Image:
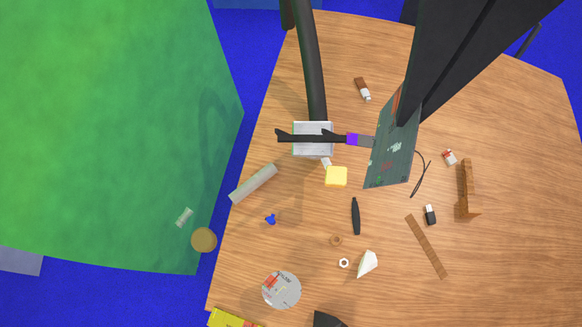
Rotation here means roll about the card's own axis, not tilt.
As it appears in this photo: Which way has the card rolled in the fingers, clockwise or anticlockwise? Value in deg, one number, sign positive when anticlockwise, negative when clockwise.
-12
